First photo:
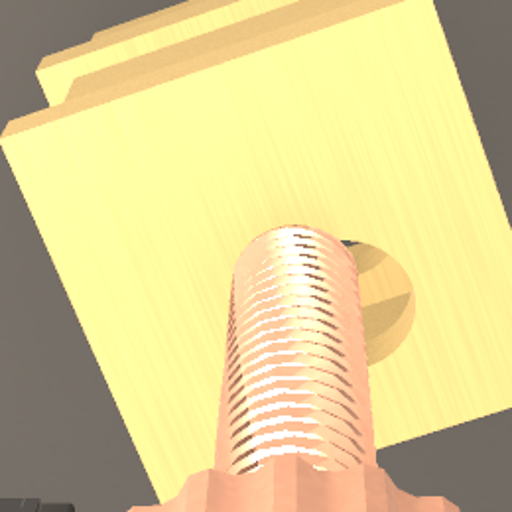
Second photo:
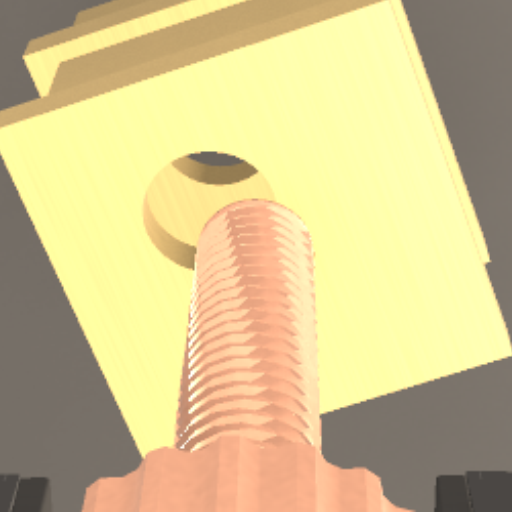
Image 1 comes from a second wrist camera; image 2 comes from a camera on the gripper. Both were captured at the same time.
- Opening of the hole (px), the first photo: [343, 306]
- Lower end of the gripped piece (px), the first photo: [295, 280]
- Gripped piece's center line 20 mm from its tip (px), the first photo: [295, 394]
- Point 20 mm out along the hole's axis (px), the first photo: [351, 422]
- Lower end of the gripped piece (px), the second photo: [255, 249]
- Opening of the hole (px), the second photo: [210, 212]
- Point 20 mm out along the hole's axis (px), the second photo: [199, 319]
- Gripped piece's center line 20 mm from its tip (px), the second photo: [250, 360]
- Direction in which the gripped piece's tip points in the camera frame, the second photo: [-0.02, -0.35, 0.94]
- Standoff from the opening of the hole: 1.4 mm
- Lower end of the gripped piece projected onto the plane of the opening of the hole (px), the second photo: [255, 242]
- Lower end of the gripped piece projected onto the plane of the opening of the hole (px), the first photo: [295, 274]
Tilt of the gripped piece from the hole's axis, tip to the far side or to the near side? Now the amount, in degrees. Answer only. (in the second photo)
0°
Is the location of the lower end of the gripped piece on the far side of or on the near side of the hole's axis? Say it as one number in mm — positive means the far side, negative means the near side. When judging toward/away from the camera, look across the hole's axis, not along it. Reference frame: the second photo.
3.0
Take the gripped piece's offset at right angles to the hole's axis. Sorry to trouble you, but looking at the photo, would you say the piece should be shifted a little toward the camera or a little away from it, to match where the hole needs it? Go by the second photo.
toward
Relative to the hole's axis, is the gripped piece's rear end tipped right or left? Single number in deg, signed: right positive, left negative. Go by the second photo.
0
